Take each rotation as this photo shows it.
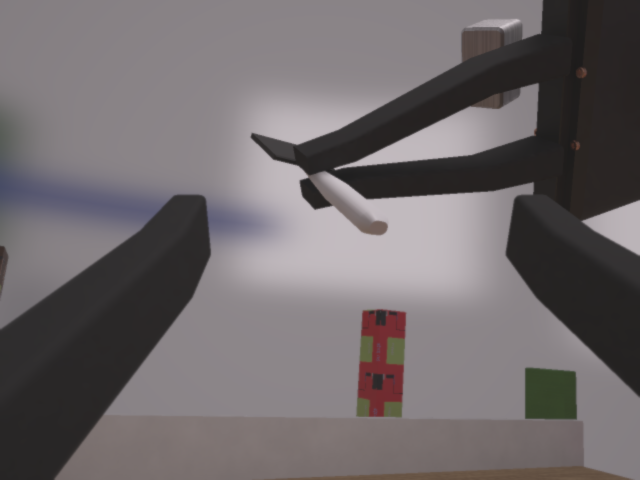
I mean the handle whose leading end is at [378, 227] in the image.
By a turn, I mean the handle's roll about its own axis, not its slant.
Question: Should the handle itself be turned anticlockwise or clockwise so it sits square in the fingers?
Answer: anticlockwise
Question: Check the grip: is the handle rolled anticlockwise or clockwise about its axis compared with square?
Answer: clockwise
